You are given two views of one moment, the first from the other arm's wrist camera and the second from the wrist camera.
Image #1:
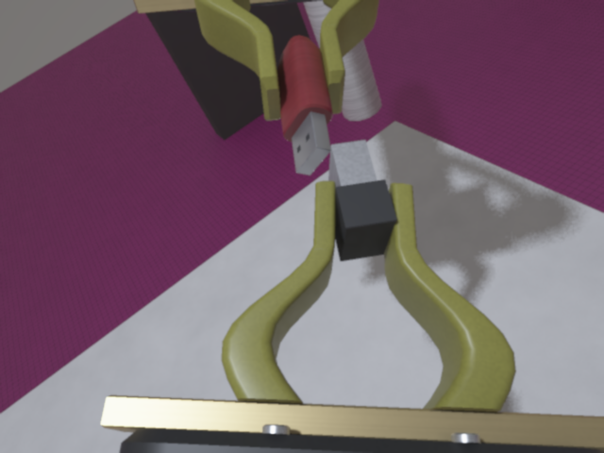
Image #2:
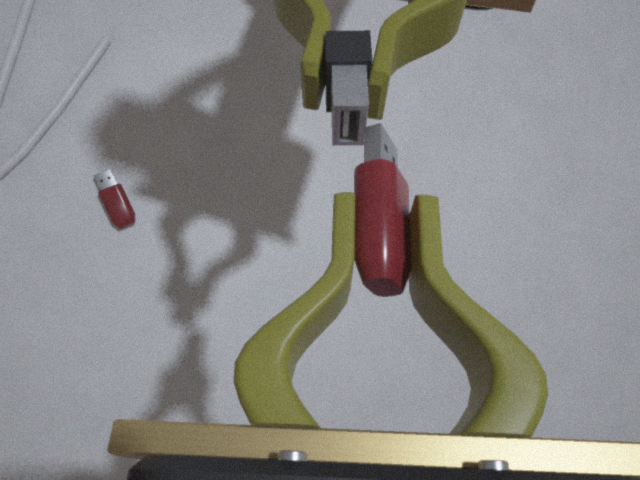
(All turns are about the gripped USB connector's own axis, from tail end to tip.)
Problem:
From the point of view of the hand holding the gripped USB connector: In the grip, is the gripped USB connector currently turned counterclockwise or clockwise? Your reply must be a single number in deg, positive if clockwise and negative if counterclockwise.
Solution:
-27
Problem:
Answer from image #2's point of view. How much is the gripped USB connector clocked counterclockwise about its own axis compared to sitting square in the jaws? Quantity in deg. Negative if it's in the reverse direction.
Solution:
27
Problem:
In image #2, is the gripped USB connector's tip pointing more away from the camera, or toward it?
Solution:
Away
